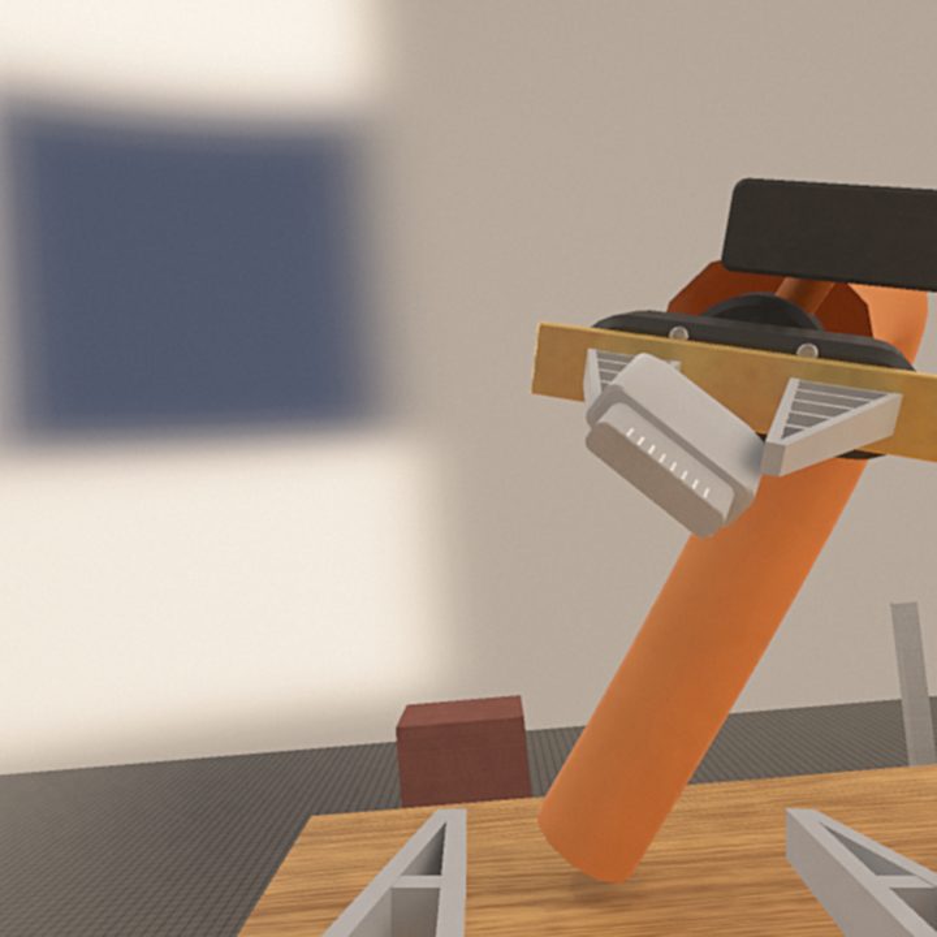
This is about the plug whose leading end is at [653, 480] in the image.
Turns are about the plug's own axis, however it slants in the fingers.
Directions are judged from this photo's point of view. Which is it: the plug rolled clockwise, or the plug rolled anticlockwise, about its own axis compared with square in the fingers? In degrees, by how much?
Clockwise, 30.5°
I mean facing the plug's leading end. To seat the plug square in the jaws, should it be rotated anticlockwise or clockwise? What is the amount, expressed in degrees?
Anticlockwise, 30.5°
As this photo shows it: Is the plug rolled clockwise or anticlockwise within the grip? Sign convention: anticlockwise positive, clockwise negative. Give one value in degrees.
-30.5
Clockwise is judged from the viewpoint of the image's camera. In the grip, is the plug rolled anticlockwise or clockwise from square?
Clockwise
